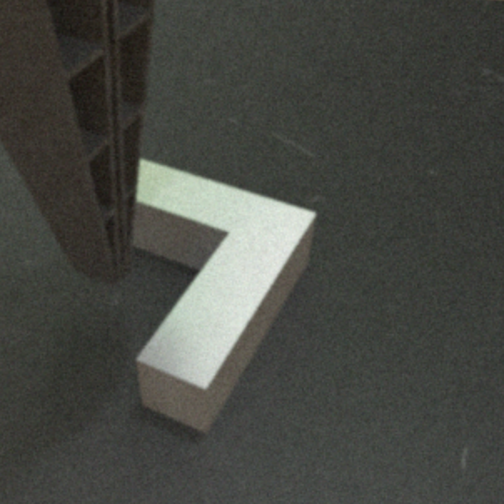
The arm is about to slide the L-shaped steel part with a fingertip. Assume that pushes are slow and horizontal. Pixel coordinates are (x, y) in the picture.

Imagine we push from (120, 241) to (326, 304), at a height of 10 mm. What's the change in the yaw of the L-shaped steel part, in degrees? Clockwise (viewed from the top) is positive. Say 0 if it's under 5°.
0
